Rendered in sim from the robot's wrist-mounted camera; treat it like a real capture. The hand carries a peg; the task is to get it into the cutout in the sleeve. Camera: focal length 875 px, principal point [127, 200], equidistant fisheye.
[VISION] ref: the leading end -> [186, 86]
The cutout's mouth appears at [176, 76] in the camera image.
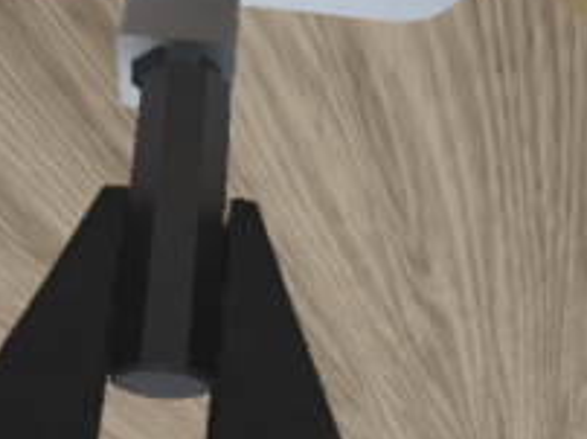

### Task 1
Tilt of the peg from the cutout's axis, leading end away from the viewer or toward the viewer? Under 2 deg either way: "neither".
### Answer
neither
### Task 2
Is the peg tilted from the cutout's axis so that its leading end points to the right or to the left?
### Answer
left
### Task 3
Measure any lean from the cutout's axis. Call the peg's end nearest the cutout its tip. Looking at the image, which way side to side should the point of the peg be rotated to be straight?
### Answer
Right
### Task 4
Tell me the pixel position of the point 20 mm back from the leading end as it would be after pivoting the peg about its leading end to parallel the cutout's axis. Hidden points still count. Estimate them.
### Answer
[165, 244]
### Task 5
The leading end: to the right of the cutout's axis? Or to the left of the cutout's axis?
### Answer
right
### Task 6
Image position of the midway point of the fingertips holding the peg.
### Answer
[177, 218]
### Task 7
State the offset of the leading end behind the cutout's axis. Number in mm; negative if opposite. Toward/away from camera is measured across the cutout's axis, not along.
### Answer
0
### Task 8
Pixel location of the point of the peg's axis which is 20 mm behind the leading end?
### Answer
[173, 246]
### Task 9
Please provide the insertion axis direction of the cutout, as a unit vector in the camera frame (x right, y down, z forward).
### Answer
[0.14, -0.86, 0.49]
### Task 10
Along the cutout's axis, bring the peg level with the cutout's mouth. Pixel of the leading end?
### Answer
[187, 77]
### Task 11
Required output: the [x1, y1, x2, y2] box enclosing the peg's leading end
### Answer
[147, 62, 225, 109]
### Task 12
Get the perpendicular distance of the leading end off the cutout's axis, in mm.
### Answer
1 mm
